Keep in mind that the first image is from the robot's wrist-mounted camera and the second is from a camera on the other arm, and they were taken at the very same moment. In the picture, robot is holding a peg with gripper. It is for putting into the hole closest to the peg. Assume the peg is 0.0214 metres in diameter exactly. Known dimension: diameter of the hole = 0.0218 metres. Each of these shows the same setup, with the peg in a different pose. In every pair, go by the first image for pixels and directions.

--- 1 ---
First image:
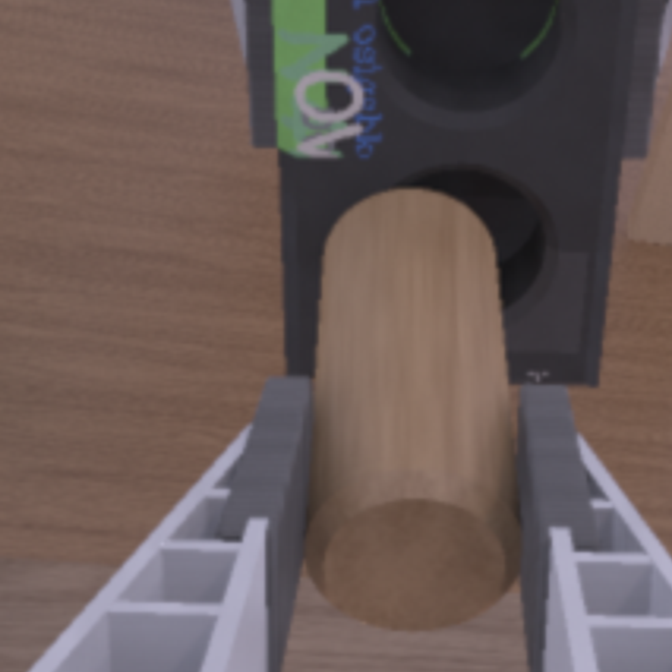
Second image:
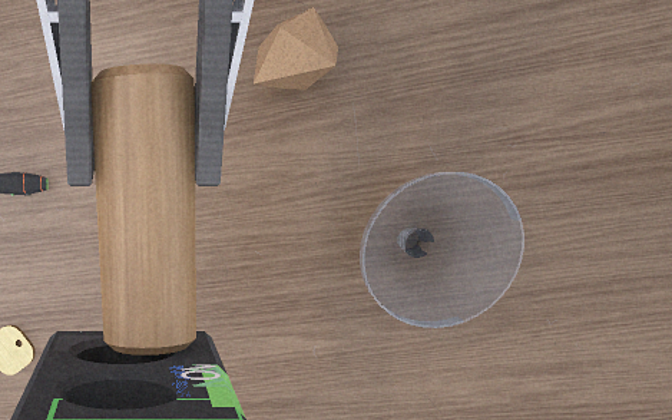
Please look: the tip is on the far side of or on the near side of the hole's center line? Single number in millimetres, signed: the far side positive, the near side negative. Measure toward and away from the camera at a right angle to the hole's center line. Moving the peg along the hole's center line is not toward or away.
0
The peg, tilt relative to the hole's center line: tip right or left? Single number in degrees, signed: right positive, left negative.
-2
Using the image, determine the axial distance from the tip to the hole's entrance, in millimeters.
1

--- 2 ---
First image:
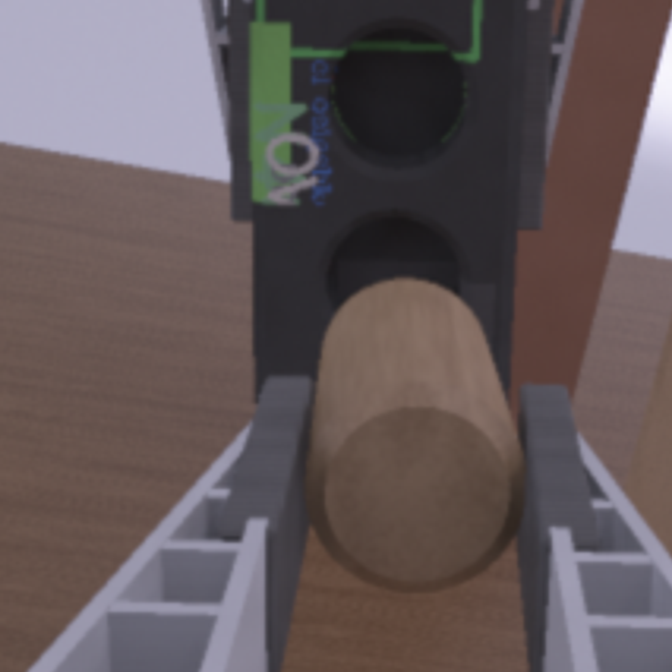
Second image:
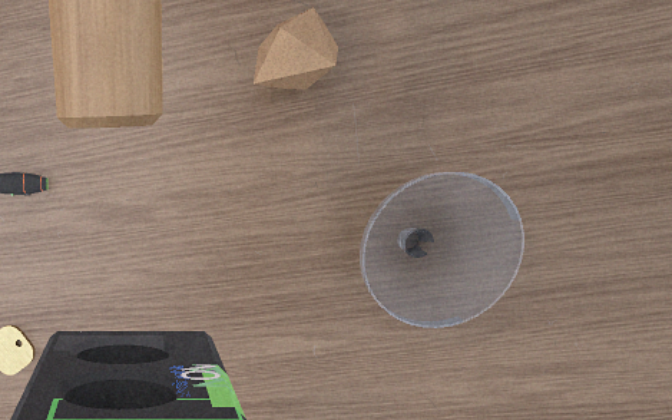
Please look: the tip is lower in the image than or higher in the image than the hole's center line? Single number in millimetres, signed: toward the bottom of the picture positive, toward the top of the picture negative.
-2
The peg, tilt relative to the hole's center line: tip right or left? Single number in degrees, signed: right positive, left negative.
-2
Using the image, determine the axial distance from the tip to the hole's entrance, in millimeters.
47

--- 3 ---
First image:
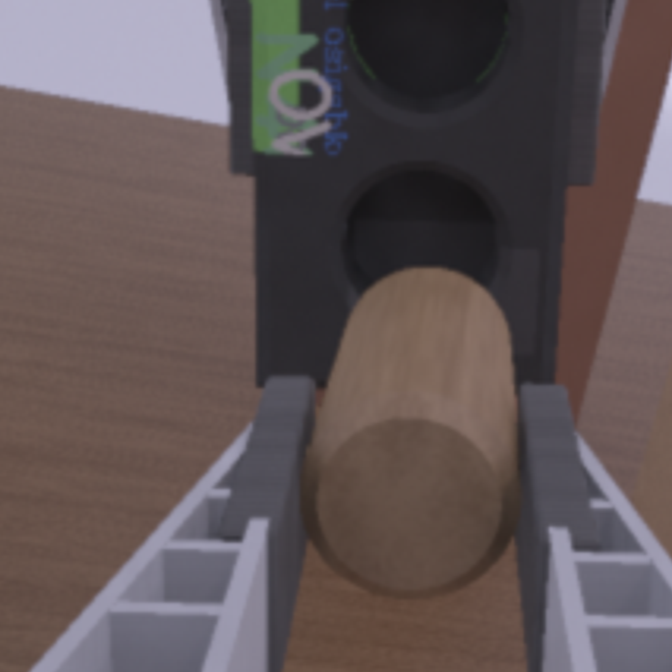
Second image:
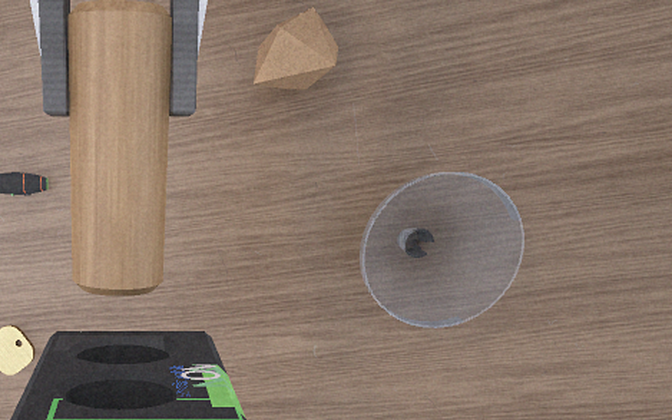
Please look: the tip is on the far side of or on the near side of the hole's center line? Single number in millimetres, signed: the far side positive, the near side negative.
9
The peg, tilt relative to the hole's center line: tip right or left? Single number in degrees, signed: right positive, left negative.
1
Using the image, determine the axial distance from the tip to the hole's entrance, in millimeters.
13

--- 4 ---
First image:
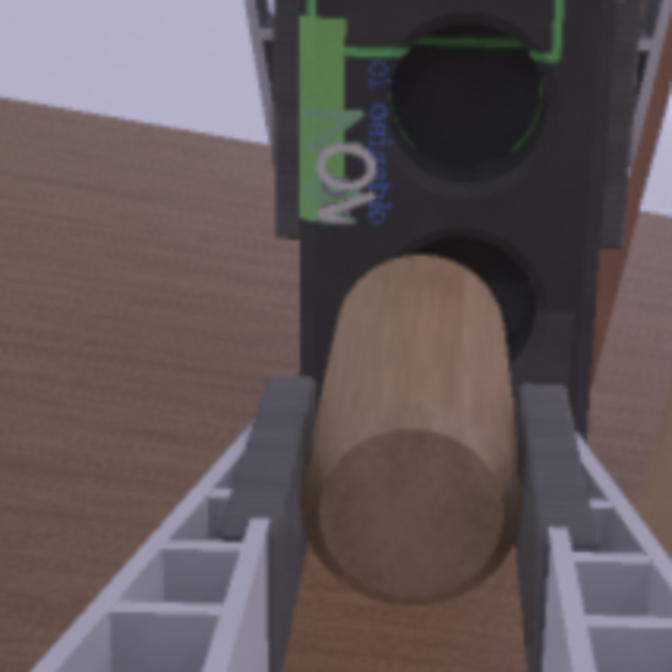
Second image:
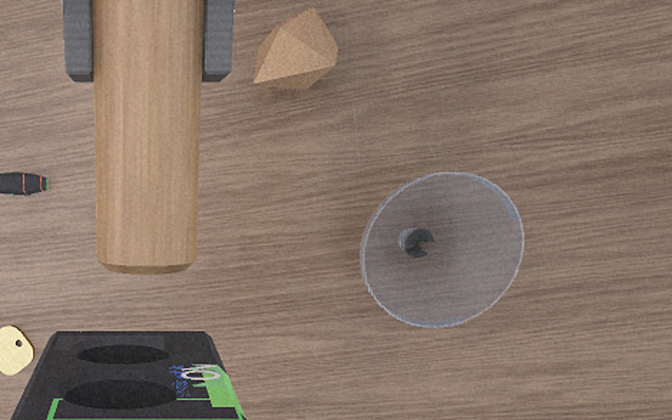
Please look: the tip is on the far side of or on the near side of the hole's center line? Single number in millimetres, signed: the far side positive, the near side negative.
-3
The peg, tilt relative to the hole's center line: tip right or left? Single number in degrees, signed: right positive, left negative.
0
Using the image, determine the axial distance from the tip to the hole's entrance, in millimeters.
19

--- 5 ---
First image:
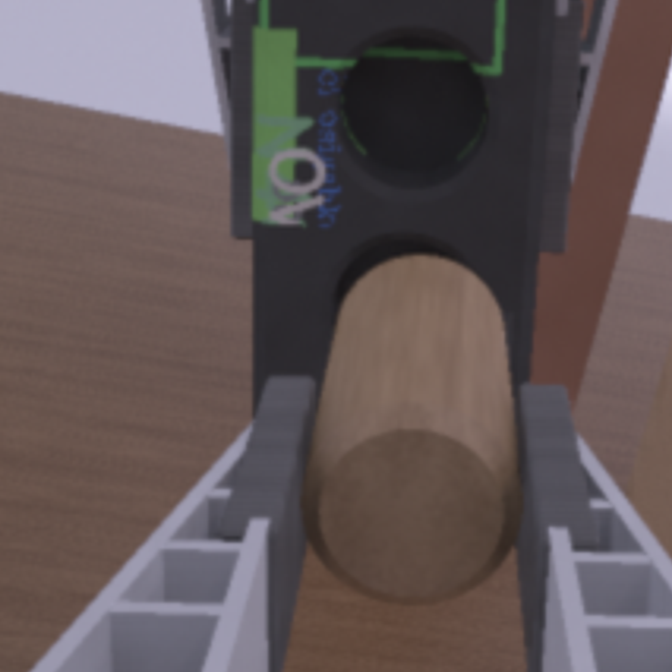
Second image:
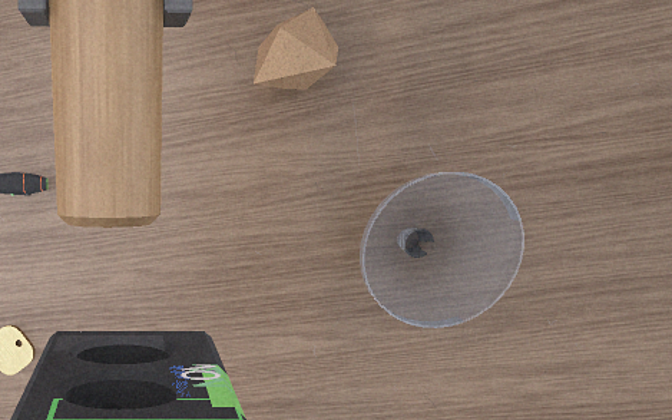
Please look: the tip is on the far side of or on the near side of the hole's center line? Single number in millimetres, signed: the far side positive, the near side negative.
-6
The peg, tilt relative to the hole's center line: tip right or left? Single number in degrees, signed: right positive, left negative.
0
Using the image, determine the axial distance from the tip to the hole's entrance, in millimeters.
29

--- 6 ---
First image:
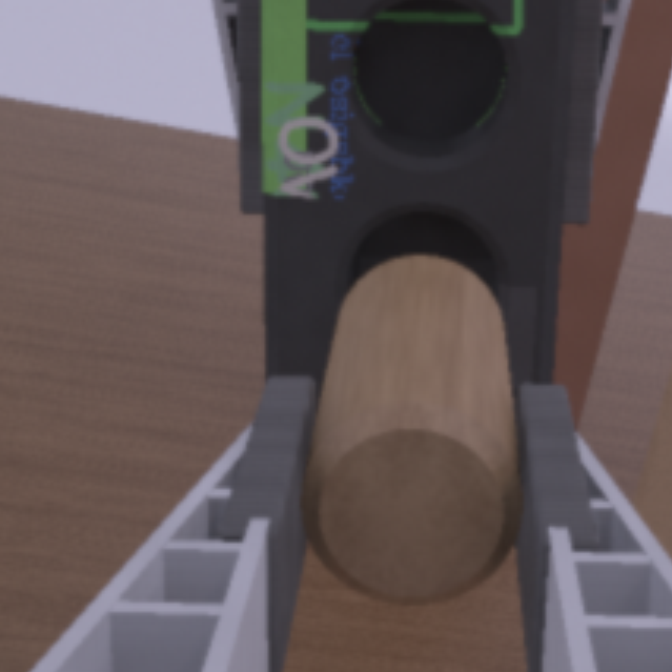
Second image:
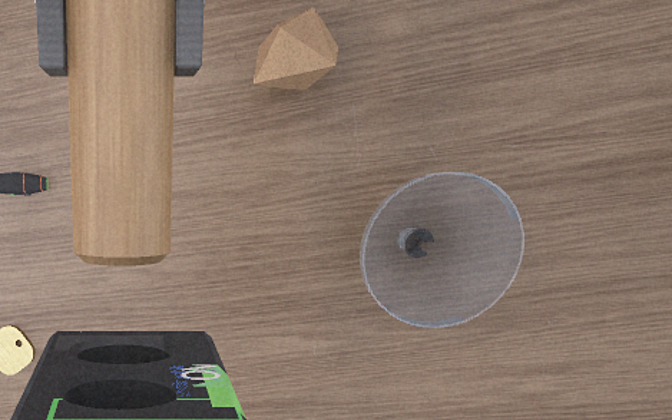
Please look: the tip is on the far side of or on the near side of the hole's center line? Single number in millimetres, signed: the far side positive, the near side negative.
0
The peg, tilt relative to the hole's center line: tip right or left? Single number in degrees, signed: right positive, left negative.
0
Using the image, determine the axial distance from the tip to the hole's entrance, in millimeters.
20
